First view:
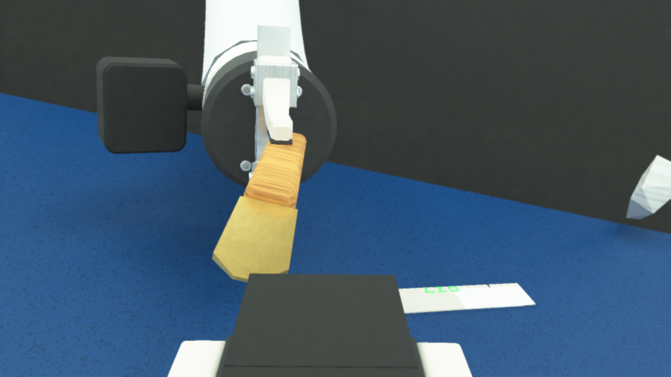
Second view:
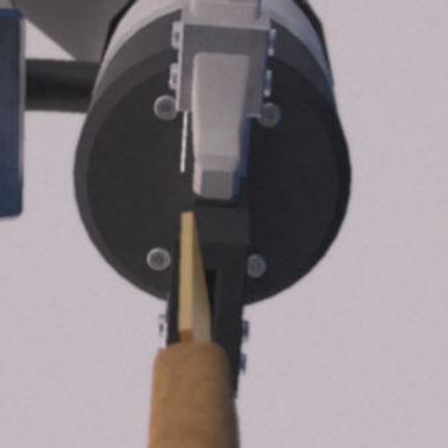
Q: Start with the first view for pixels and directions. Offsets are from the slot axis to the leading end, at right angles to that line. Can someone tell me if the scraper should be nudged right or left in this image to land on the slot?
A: It should be nudged right.
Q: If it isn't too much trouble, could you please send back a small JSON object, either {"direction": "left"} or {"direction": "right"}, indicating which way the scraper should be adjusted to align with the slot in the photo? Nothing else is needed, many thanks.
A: {"direction": "right"}
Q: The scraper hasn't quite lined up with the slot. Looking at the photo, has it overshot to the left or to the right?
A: It has overshot to the left.
